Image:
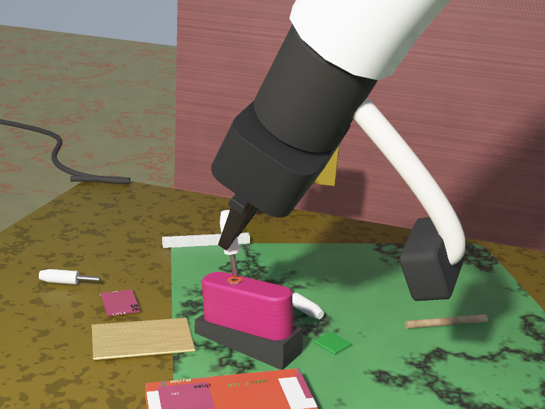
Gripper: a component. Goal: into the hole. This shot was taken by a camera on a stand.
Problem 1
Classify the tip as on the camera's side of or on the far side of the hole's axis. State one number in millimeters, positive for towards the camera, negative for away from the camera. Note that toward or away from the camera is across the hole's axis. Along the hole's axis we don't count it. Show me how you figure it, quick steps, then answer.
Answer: Tip at (235, 276), hole at (234, 279)
Gap along the axis ≈ 0.3 mm
Pushed straight in, it lands at (235, 276)
Its miss has a component of 3.0 px away from the camera
Scale that way ≈ 0.6 px/mm
Offset = 3.0 / 0.6 = 5.0 mm
=> -5.0
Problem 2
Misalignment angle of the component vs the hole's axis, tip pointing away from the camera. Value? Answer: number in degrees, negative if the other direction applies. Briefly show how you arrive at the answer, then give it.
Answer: Tip at (235, 276)
30 mm back along its center line: (229, 235)
If it were straight, that would be at (233, 235)
The difference has a component of 0.9 px away from the camera
At about 0.52 px/mm, that's 0.9 / 0.52 = 1.7 mm
Its tail end leans asin(1.7 / 30) = 3° that way, so its tip points towards the camera
=> -3
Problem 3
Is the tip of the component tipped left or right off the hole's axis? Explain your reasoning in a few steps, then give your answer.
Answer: Tip at (235, 276)
30 mm back along its center line: (229, 235)
If it were straight, that would be at (233, 235)
The difference has a component of 3.8 px left
At about 1.47 px/mm, that's 3.8 / 1.47 = 2.6 mm
Its tail end leans asin(2.6 / 30) = 5° that way, so its tip points right
=> Right
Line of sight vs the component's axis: 69°
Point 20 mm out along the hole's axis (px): (233, 252)
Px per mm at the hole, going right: 1.5
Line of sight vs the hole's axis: 66°
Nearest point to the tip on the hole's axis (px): (234, 279)
